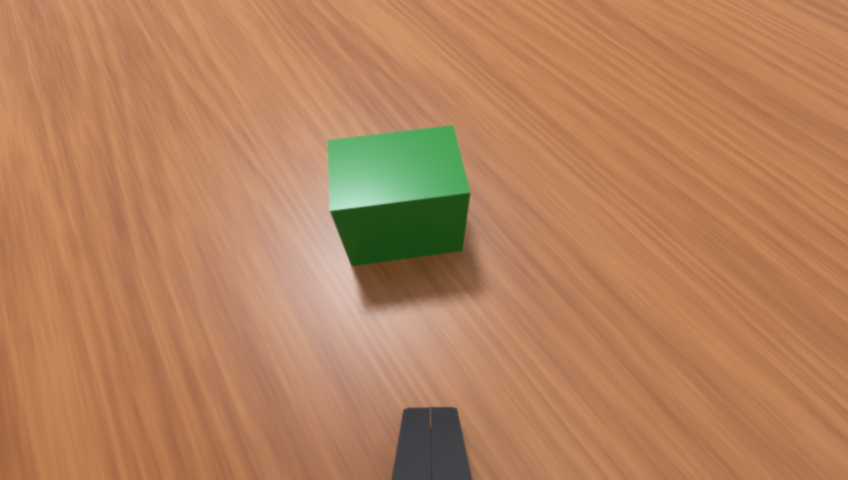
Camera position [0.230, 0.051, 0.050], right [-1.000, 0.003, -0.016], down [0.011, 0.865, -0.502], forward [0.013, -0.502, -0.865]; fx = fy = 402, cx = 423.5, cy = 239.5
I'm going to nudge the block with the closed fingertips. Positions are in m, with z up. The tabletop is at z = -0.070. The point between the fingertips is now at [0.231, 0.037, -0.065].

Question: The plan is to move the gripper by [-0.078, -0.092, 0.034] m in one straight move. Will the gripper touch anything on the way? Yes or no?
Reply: No
